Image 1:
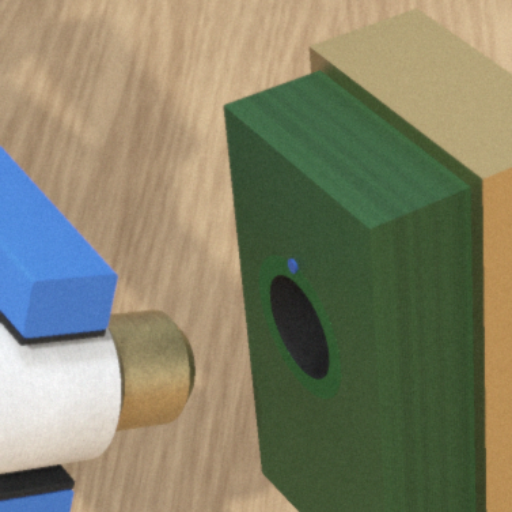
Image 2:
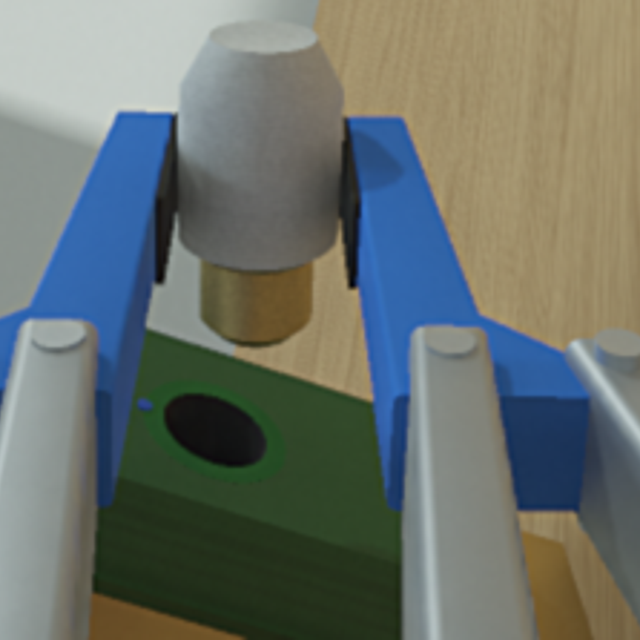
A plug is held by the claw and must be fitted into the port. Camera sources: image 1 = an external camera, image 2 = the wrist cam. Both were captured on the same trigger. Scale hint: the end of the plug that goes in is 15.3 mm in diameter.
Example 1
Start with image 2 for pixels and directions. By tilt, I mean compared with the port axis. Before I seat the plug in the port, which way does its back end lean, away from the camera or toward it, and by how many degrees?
Toward the camera, by 4 degrees.

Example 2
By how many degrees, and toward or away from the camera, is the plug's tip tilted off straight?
4 degrees, away from the camera.

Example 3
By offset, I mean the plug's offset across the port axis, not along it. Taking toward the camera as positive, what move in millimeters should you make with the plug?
-2.4 mm

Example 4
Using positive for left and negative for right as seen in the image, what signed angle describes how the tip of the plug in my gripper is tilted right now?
-19°
